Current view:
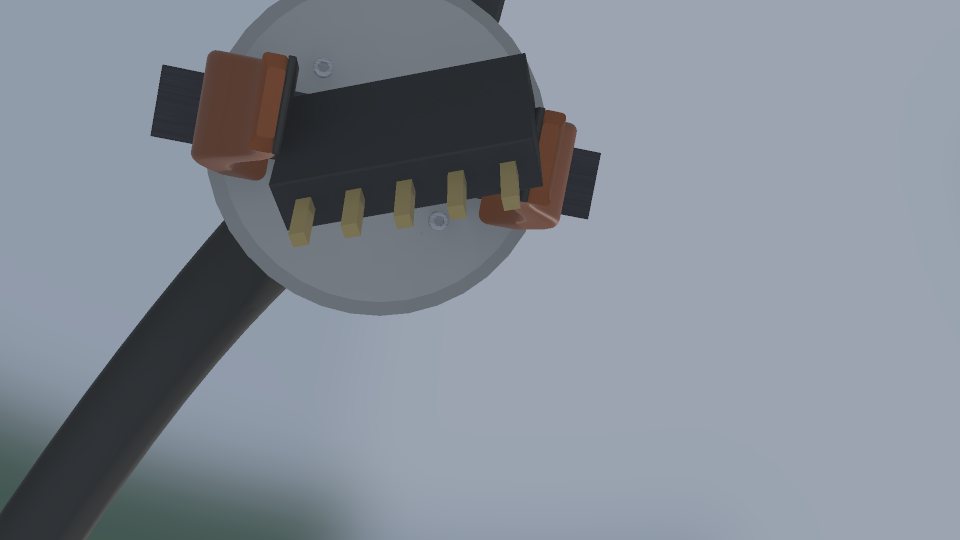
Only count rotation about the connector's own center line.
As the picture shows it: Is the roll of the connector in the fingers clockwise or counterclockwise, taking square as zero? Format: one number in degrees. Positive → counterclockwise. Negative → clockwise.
25
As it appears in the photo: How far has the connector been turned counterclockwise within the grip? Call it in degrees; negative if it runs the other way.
25
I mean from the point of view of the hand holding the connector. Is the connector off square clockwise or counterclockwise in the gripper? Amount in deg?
clockwise, 25°
